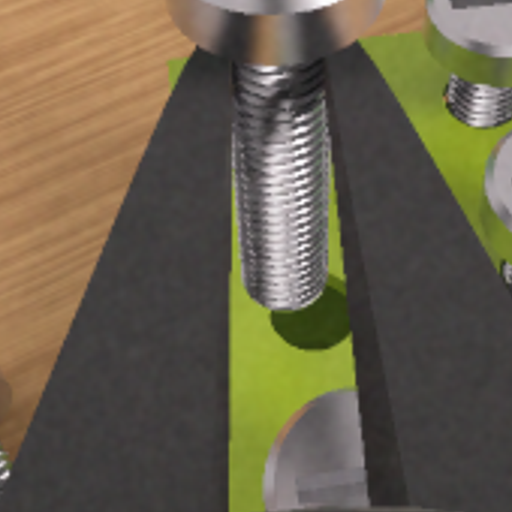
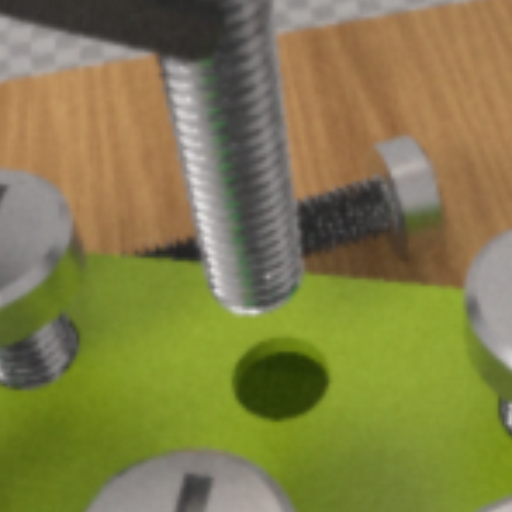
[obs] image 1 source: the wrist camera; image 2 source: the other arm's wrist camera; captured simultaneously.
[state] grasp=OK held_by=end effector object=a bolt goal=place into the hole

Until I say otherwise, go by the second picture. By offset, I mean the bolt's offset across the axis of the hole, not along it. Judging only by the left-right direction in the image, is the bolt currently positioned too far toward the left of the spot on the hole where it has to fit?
Yes

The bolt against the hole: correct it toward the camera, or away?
toward the camera
